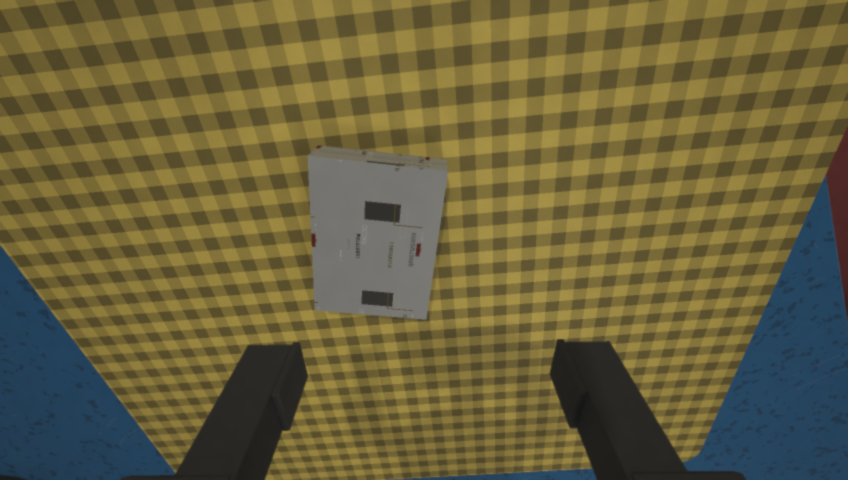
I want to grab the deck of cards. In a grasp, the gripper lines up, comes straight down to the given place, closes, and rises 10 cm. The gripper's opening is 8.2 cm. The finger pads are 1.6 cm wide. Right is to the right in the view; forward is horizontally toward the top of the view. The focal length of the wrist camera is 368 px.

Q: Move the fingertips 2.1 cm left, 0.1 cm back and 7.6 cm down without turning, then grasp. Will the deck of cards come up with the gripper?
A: Yes

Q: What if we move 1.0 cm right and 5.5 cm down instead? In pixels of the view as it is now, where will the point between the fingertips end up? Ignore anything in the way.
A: (448, 266)

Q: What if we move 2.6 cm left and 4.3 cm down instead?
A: (366, 281)

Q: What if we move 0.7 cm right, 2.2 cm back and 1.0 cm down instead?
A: (446, 378)
